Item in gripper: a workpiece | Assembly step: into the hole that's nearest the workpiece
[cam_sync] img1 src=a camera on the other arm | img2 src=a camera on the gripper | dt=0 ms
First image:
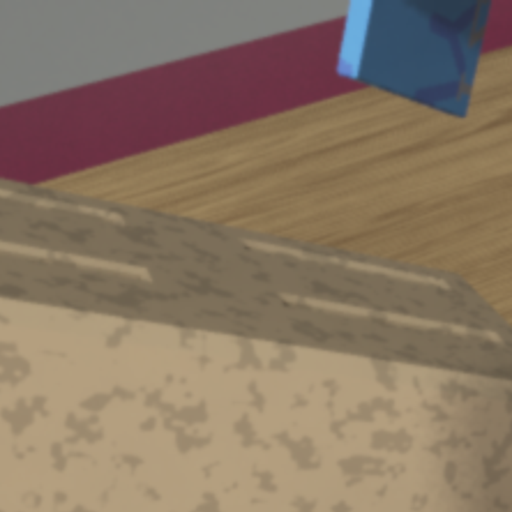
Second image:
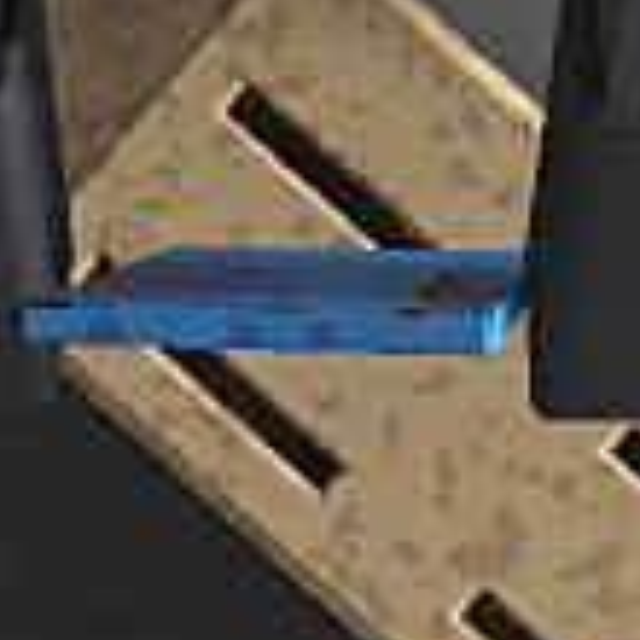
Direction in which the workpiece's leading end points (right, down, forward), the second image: [0.23, -0.23, 0.95]
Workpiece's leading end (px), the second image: (356, 264)
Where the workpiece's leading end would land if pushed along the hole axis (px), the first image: (351, 301)
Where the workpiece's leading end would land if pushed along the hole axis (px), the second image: (366, 275)
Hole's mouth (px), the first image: (395, 319)

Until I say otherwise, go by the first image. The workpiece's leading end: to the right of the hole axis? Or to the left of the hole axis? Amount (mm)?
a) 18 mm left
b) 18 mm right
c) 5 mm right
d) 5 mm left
d
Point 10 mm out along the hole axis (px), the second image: (351, 195)
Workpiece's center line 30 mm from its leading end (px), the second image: (258, 324)
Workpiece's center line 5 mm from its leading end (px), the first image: (417, 46)

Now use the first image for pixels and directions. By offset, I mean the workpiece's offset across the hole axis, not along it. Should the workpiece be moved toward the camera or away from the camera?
toward the camera

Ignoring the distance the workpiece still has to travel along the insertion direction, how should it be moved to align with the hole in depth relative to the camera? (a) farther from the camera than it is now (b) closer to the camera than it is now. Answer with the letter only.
b
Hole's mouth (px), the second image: (356, 205)
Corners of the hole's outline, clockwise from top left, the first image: (282, 294), (492, 333), (501, 342), (288, 304)

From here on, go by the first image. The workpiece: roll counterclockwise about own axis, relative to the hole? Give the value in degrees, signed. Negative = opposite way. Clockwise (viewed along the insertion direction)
40.2

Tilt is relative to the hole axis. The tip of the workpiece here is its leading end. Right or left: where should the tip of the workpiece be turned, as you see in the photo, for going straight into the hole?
left

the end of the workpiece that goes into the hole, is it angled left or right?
right
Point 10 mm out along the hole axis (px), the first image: (422, 229)

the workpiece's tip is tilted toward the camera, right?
yes

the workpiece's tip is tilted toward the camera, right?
yes
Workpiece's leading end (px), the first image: (406, 98)

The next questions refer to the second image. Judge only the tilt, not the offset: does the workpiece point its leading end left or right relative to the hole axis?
Right

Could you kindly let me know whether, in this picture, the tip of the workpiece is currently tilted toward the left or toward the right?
The tip is tilted toward the right.
